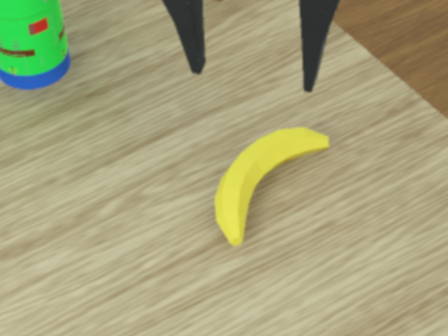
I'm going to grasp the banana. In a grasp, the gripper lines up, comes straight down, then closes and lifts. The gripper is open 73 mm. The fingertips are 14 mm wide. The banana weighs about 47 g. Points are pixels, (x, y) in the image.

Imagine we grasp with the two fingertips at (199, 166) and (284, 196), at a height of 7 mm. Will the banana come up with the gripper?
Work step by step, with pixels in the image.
Way in: clear.
The fingers overlap it by 17 mm from their tips.
Width at the pads: 26 mm
Once gripped, the pads press on it head-on.
Weight: about 47 g
Center of mass: (257, 172), 14 mm horizontally from the middle of where it's gripped
The pads can hold that.
Answer: Yes
